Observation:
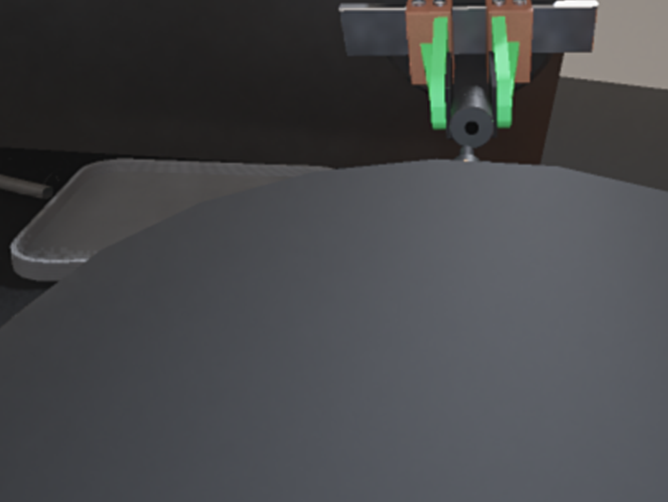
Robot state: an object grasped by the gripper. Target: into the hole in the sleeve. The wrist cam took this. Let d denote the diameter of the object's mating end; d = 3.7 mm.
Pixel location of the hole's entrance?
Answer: (471, 128)
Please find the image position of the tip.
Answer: (466, 151)
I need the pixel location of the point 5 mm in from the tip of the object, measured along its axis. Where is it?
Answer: (466, 158)
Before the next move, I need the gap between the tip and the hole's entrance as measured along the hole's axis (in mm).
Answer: 13.7 mm
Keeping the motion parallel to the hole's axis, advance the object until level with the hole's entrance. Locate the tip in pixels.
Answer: (466, 133)
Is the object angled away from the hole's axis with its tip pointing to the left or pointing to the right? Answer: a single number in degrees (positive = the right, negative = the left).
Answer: 0
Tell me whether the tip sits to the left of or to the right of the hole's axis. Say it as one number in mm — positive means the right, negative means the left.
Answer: -1.5
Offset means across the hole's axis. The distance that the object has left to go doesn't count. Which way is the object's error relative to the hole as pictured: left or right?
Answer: Left
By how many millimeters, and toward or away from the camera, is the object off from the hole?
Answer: 1.8 mm away from the camera.
